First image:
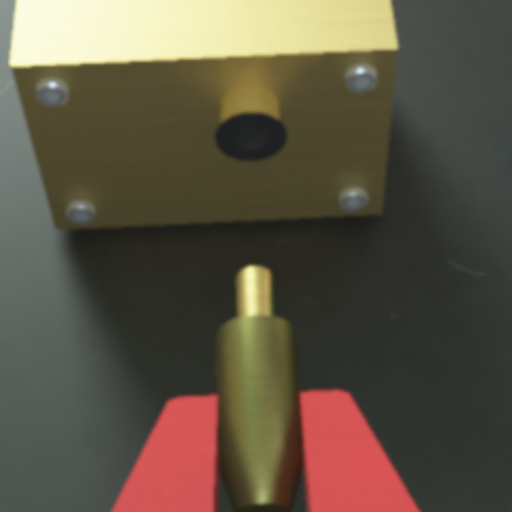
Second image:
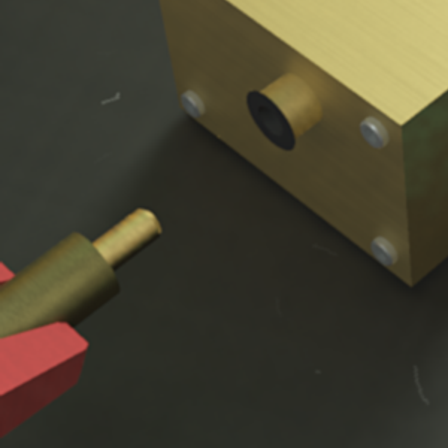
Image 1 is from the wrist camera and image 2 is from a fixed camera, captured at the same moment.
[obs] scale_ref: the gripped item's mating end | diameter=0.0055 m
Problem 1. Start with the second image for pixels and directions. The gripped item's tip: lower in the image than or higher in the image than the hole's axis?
lower
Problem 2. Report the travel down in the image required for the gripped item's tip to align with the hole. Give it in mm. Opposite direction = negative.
-2
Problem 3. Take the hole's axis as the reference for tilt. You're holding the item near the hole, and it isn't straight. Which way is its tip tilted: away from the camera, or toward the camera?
toward
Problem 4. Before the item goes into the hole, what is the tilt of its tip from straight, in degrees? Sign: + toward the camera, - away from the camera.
+2°
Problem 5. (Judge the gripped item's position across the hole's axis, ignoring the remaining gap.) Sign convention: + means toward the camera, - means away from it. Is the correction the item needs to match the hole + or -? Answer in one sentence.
The correction is +.
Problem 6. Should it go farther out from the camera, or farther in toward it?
Farther in toward the camera, 3 mm.
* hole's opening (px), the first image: [251, 137]
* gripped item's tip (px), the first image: [254, 273]
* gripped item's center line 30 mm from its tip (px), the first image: [261, 455]
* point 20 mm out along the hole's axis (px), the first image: [256, 235]
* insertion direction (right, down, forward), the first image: [-0.06, -0.82, 0.58]
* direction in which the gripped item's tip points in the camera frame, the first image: [-0.05, -0.83, 0.55]
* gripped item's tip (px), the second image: [152, 220]
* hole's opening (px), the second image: [270, 120]
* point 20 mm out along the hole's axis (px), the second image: [174, 191]
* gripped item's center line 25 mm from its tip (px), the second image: [19, 320]
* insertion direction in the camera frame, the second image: [0.67, -0.52, 0.53]
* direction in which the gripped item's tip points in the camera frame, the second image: [0.68, -0.53, 0.51]
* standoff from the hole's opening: 24 mm
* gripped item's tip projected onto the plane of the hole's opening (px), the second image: [270, 132]
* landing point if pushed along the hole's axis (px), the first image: [248, 151]
